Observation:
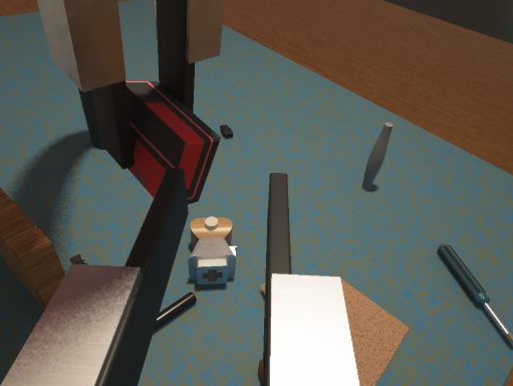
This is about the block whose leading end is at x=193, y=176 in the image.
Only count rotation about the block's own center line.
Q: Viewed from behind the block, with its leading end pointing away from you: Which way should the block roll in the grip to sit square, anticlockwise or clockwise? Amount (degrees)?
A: clockwise, 16°

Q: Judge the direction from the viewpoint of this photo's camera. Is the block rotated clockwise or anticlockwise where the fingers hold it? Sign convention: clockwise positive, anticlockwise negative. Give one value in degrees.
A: 16

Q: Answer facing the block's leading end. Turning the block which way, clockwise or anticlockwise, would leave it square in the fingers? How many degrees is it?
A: anticlockwise, 16°

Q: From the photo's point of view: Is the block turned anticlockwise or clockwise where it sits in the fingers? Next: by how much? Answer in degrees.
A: clockwise, 16°
